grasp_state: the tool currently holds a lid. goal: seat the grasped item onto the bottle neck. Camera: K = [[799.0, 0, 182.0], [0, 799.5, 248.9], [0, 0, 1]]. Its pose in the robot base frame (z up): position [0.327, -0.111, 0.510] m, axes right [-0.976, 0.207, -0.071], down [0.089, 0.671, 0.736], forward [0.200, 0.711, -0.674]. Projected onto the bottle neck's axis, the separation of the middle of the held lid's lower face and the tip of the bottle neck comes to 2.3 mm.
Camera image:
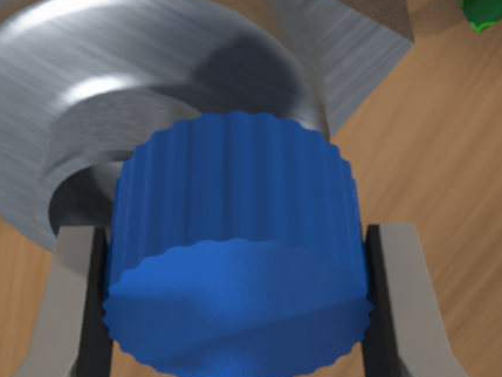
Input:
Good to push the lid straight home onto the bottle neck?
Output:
Not yet. Swing the lid's tail end 3° to the left and 5° nearer to the camera, pivoting on its leading end. Move the lid 20.1 mm to the left and 11.9 mm further from the camera. Then guide it straight on.

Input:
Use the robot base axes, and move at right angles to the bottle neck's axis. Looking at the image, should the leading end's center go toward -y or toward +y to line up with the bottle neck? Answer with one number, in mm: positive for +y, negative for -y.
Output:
5.8

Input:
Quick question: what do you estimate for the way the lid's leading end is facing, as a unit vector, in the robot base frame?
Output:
[0.02, -0.09, -1.00]

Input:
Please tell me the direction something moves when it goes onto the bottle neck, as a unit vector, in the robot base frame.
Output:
[0.00, 0.00, -1.00]

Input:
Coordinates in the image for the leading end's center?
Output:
(234, 200)

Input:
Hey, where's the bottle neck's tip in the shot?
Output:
(129, 223)

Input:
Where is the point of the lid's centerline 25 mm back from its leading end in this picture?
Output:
(235, 309)

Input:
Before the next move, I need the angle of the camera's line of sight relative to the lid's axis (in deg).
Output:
49°

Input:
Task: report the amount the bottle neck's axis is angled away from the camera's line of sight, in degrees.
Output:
46°

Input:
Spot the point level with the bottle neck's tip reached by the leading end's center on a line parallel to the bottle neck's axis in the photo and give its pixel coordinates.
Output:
(235, 191)

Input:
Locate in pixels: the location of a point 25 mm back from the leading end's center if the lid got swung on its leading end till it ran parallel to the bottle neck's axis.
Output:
(230, 301)

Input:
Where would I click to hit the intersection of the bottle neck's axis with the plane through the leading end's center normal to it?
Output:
(128, 231)
